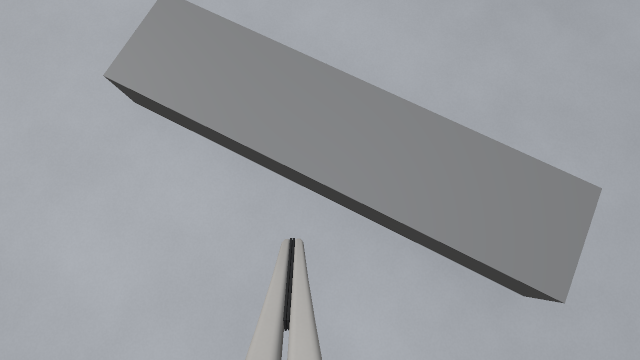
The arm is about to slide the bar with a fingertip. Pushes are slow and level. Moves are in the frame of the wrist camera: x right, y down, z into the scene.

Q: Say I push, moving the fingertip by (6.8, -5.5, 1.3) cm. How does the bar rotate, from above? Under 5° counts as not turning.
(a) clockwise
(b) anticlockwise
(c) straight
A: b

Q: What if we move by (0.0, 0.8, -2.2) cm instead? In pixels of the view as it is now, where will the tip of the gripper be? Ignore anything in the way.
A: (287, 281)
